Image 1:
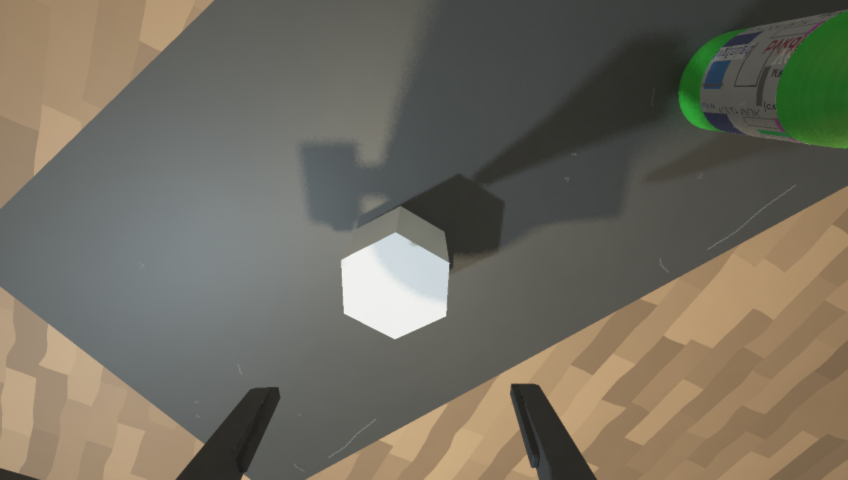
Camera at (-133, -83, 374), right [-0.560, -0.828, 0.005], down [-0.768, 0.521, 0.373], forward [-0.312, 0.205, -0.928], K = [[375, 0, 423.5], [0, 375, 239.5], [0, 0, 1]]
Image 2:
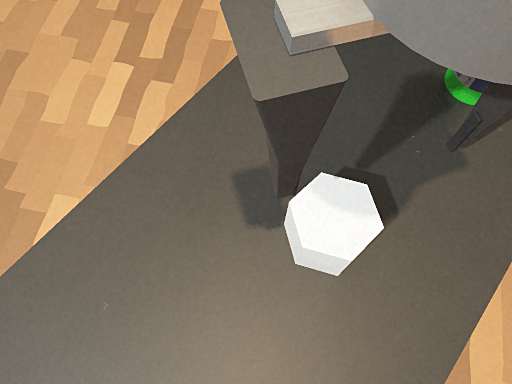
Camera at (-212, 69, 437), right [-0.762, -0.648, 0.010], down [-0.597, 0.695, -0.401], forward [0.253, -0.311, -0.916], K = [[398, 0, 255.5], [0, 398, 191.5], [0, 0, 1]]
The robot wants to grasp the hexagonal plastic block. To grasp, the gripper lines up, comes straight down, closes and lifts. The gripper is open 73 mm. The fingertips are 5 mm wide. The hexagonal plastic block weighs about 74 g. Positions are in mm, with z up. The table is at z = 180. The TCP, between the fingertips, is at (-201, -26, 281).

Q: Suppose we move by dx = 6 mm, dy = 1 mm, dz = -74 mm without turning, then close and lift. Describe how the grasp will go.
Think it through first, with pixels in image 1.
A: Open fingertips: (322, 273) and (469, 271)
Their height above the table: 27 mm
Way in: clear.
The fingers overlap it by 13 mm from their tips.
Width at the pads: 48 mm
Once gripped, the pads press on it head-on.
Weight: about 74 g
Center of mass: (397, 269), 2 mm horizontally from the middle of where it's gripped
The pads can hold that.
Answer: It's held firmly, and lifts cleanly.
